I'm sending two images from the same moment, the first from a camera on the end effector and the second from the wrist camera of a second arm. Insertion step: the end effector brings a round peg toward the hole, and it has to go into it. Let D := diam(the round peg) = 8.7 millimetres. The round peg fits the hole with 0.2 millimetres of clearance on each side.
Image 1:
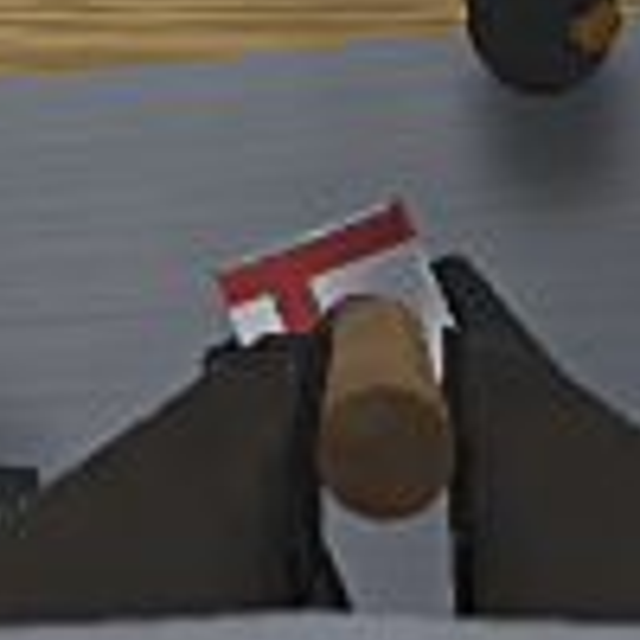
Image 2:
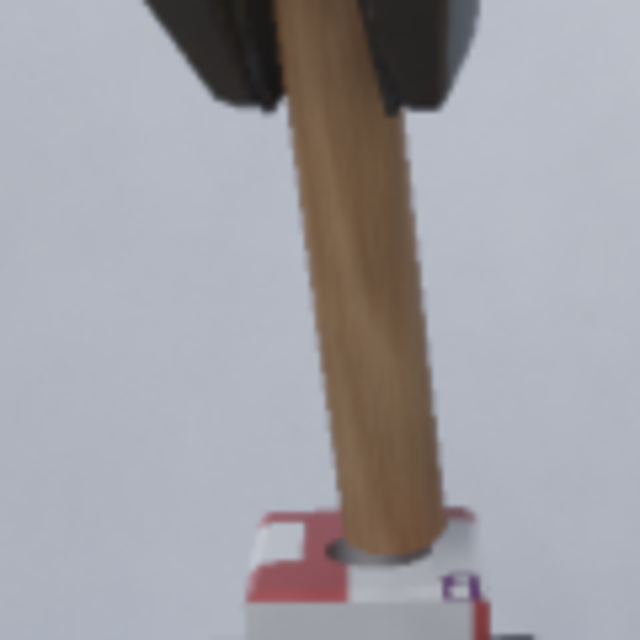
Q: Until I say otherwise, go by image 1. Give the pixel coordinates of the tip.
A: [380, 342]

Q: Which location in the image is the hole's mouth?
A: [361, 339]

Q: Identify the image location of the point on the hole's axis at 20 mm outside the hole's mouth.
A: [355, 301]

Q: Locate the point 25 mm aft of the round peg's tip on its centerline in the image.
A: [381, 373]

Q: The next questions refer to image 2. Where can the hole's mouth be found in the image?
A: [378, 549]

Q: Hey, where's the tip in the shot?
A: [394, 526]

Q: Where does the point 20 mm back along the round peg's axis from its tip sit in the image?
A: [369, 314]

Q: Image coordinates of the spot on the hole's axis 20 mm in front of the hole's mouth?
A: [372, 319]

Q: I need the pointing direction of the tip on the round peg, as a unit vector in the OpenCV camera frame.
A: [0.10, 0.95, 0.29]

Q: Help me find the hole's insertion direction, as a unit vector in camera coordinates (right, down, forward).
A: [0.02, 1.00, 0.04]

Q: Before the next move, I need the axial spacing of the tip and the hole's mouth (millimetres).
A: 2.5

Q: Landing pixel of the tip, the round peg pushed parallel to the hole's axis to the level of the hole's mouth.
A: [395, 554]

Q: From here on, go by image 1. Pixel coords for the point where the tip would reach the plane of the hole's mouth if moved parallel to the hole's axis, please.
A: [380, 346]

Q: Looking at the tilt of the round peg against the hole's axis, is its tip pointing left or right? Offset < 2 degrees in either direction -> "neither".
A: neither

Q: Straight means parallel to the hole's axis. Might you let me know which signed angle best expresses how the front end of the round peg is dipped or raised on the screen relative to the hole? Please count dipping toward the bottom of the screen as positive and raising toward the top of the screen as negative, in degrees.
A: -15°

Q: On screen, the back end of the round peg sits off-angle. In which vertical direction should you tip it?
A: Up

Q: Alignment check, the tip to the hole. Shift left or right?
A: left

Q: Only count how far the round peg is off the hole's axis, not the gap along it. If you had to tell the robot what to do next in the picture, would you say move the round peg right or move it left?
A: I'd say move it left.

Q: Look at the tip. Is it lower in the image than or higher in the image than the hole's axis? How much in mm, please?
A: 0.7 mm lower

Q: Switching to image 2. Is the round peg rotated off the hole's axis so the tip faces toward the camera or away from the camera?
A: away

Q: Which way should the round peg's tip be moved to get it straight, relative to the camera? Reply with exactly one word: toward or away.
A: toward
